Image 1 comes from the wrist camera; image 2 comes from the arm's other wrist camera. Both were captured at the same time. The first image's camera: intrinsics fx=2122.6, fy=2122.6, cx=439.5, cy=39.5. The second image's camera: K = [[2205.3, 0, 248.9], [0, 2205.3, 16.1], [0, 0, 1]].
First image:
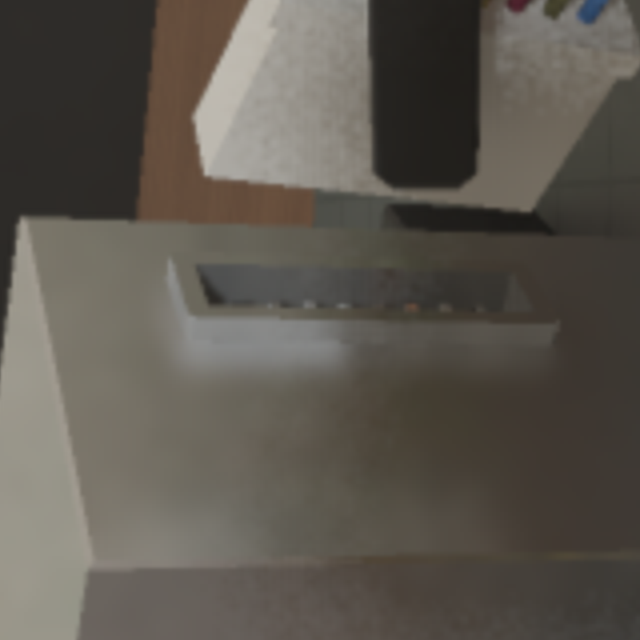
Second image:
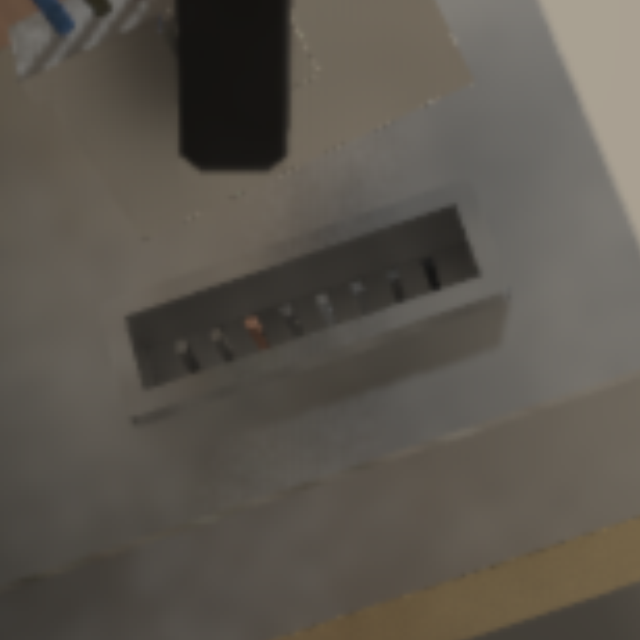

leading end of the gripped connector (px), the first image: (364, 168)
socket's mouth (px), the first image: (366, 288)
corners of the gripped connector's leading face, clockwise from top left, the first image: (192, 119), (511, 158), (528, 214), (203, 179)
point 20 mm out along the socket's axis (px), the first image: (418, 28)
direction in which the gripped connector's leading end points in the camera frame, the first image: [-0.39, 0.69, 0.61]
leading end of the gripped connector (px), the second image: (299, 139)
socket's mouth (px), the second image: (300, 296)
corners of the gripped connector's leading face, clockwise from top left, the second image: (130, 192), (453, 37), (476, 84), (144, 243)
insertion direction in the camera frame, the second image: [0.19, 0.48, 0.86]
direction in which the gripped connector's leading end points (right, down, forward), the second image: [0.39, 0.69, 0.61]
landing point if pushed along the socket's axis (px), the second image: (329, 216)
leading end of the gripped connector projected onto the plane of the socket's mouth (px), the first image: (333, 324)
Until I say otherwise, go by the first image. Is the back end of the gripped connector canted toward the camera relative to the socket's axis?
yes
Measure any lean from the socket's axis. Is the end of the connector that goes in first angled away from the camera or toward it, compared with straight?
away
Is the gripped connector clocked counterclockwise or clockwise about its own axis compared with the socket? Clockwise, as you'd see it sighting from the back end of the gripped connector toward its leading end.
counterclockwise
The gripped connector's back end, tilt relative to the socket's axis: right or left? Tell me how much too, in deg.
right, 14°
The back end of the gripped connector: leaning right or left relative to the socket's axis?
right
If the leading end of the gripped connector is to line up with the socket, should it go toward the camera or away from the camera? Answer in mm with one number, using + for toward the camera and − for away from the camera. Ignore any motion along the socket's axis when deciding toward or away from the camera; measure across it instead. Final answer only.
-5.8
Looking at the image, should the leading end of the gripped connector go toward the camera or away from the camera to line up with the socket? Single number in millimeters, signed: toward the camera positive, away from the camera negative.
-5.8
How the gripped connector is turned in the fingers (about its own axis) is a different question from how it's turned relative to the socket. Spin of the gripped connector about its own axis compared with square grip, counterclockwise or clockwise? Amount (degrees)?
counterclockwise, 13°
